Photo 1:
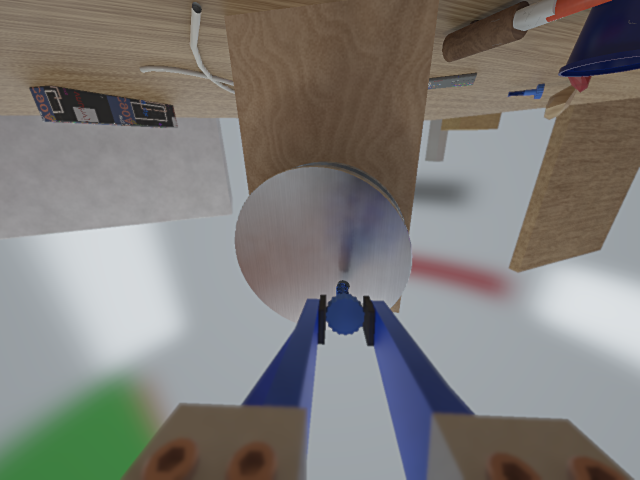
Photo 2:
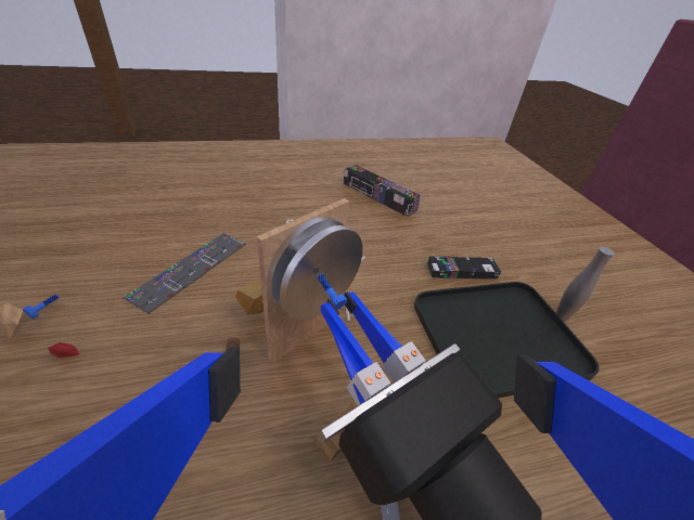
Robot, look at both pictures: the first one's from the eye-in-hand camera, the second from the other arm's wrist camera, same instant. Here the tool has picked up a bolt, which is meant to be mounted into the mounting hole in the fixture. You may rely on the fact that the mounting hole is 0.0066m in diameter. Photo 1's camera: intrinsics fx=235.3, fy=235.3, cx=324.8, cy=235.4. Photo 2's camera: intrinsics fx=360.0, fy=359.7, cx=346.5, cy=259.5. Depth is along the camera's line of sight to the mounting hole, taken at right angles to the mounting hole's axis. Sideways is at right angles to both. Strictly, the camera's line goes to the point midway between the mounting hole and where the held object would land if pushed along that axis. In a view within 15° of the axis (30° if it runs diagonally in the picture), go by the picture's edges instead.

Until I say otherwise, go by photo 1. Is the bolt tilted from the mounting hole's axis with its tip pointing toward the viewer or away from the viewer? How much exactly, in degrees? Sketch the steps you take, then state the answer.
Tip at [341, 288]
30 mm back along its center line: [345, 316]
If it were straight, that would be at [331, 334]
The difference has a component of 17.6 px toward the viewer
At about 2.07 px/mm, that's 17.6 / 2.07 = 8.5 mm
Its rear end leans asin(8.5 / 30) = 16° that way, so its tip points away from the viewer
Answer: away, 16°

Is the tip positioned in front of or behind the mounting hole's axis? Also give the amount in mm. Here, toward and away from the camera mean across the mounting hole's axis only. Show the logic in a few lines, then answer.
Photo 1: tip at [341, 288], mounting hole at [343, 285]
Photo 2: tip at [319, 275], mounting hole at [315, 271]
Let g be the gap along the axis, d the offset away from photo 1's camera, and s the offset to the right in photo 1
s ≈ -0.4 mm
In photo 1 it looks 1.4 mm out along the axis: 0.57 g + 0.82 d = 1.4
In photo 2 it looks 5.2 mm out along the axis: 0.84 g - 0.37 d - 0.41 s = 5.2
Solving: g = 5.2 mm, d = -1.9 mm
Answer: in front, 1.9 mm

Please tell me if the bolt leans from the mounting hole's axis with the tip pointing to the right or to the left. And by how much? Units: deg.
left, 7°
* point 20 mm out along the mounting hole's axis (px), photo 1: [337, 311]
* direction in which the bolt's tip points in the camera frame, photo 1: [0.03, -0.12, 0.99]
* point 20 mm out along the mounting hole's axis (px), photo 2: [332, 283]
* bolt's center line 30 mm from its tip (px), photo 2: [339, 304]
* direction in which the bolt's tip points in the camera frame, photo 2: [-0.54, -0.73, 0.41]
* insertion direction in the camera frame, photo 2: [-0.71, -0.49, 0.50]
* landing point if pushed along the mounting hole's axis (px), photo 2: [315, 272]
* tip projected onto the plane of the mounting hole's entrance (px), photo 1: [343, 282]

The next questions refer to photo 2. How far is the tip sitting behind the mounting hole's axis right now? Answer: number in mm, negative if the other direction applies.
1.5

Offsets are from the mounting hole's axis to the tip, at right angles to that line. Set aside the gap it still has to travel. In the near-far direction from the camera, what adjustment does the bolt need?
Move it nearer the camera.
